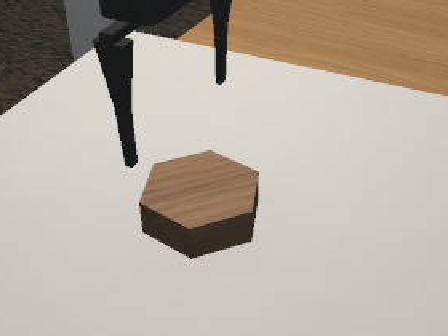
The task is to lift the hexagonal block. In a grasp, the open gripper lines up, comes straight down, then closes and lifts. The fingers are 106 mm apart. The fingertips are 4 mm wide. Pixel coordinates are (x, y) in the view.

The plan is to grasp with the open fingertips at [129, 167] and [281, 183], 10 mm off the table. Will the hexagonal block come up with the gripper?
No
